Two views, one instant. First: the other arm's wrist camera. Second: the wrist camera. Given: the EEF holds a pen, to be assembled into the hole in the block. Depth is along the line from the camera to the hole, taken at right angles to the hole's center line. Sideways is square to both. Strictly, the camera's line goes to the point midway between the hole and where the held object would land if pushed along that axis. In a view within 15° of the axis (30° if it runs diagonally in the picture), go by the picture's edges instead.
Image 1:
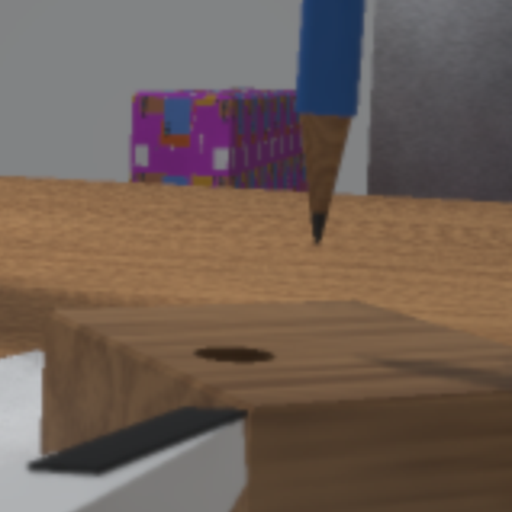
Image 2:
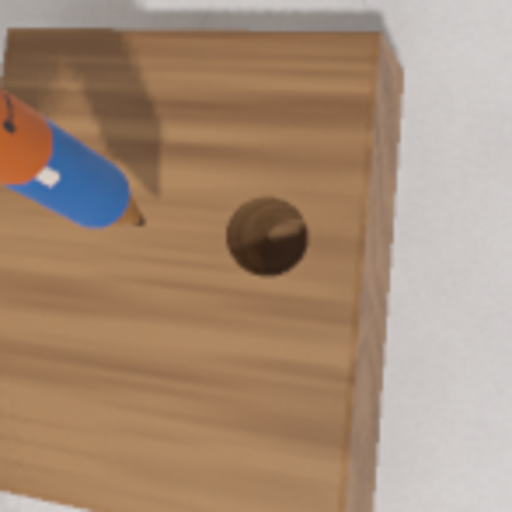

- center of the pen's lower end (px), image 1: (317, 244)
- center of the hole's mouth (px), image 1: (234, 354)
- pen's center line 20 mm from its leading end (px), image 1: (324, 129)
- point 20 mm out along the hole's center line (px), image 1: (239, 236)
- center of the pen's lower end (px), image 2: (142, 222)
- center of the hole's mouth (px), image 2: (266, 236)
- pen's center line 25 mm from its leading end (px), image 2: (90, 191)
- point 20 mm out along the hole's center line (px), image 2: (236, 219)
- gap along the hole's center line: 18 mm
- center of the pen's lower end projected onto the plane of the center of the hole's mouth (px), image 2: (175, 237)
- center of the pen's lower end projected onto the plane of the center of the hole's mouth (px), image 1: (312, 348)

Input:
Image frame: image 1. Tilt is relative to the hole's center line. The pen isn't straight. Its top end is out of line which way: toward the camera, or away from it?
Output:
toward

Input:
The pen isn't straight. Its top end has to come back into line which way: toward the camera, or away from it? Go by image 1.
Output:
away

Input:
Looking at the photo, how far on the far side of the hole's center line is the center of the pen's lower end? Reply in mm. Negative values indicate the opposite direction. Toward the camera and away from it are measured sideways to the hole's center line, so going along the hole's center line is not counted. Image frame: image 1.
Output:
9

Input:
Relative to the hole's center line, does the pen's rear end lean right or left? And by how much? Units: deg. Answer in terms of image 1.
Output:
1° right

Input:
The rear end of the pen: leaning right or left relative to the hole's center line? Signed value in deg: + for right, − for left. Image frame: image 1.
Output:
1

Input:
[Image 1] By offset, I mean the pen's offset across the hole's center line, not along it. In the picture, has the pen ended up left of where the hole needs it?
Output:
No

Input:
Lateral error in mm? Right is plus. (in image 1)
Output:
13 mm
